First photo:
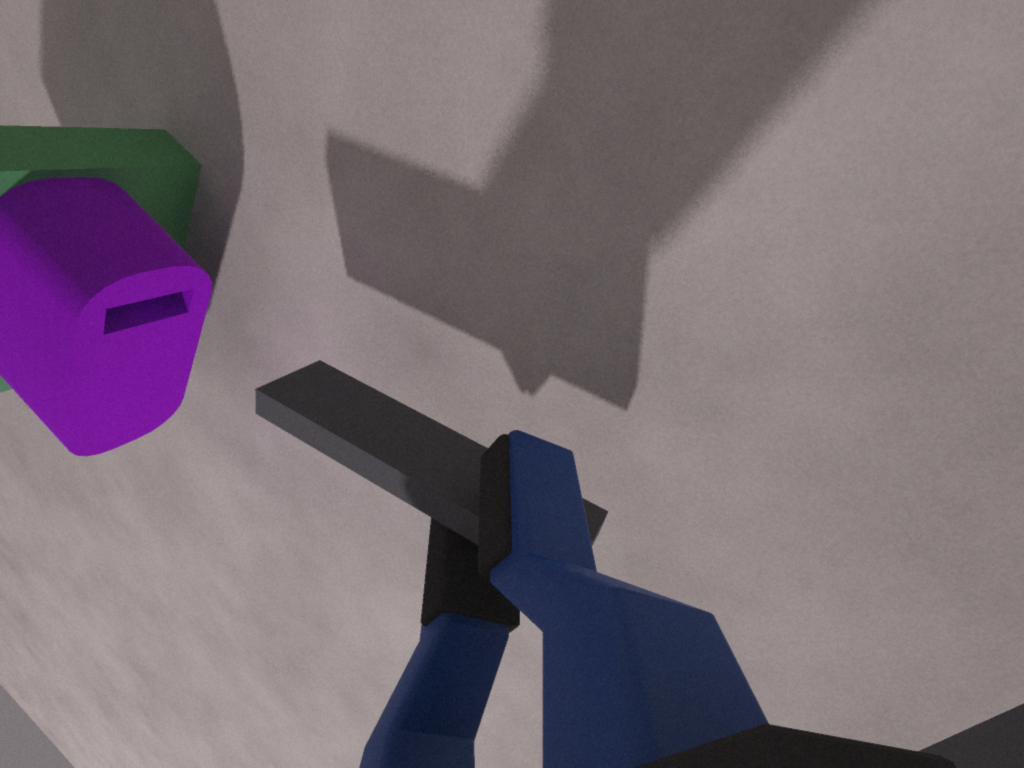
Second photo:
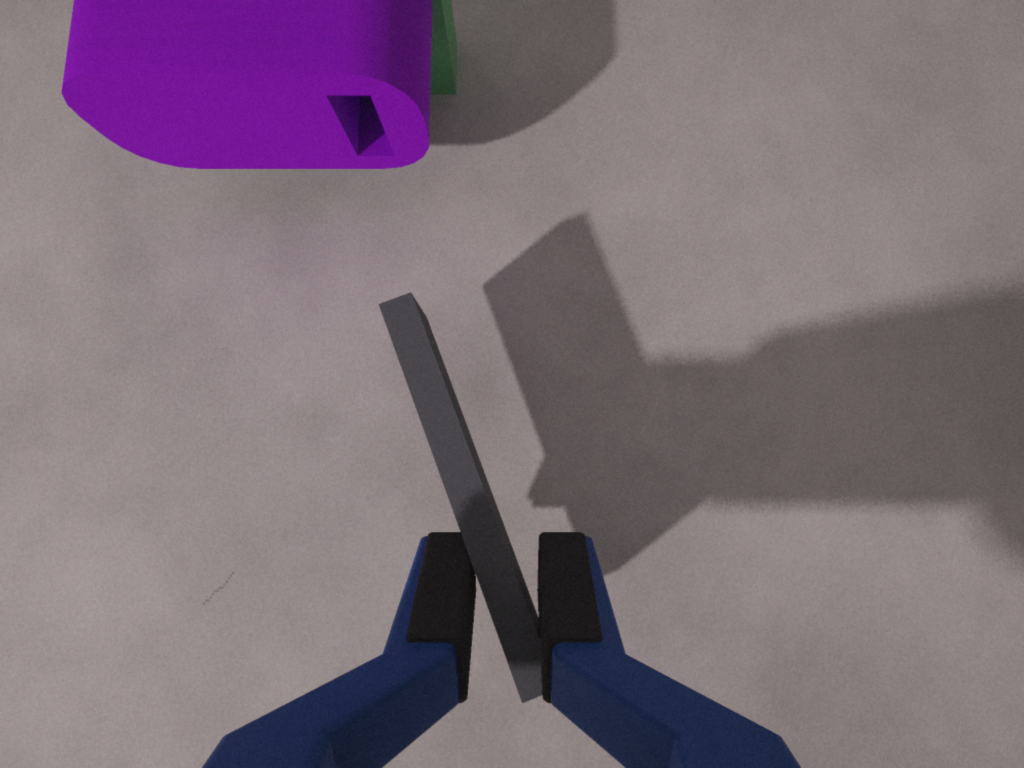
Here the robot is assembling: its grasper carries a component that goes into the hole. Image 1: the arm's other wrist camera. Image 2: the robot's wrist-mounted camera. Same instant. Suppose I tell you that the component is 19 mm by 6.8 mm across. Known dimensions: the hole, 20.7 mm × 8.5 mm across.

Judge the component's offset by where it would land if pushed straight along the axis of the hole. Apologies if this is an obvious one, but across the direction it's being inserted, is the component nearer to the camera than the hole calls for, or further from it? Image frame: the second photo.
further

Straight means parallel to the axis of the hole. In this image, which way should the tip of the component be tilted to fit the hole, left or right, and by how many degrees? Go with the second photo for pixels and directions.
Right, 20 degrees

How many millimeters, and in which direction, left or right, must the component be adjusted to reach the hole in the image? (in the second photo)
9.9 mm, left

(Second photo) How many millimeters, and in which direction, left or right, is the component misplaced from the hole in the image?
9.9 mm, right

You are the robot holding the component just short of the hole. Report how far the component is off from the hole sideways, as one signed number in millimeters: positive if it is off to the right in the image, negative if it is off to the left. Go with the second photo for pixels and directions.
+9.9 mm
